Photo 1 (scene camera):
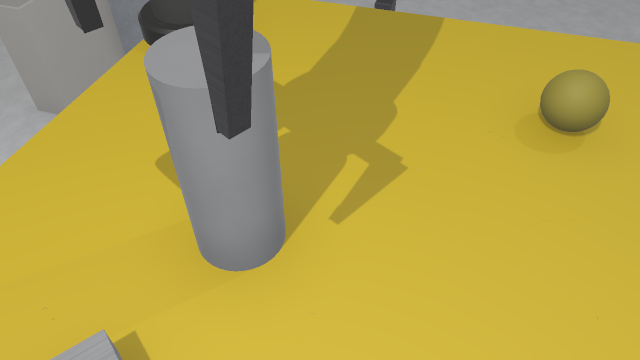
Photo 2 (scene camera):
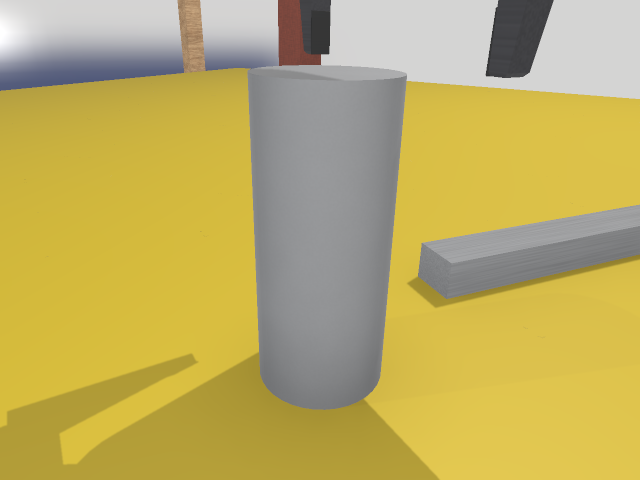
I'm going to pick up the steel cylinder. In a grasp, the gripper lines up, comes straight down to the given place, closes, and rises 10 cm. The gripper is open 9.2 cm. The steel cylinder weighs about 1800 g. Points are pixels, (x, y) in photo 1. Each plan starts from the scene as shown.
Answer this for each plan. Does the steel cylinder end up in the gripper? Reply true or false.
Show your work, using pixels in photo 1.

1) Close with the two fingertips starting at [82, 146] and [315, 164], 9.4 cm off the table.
Way in: clear.
Between the pads: nothing. They close 0.7 cm to the side of it.
Answer: false

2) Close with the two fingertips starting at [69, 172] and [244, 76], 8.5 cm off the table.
Way in: clear.
The fingers overlap it by 3.1 cm from their tips.
They only catch its edge, so the first finger pushes it aside.
Answer: false
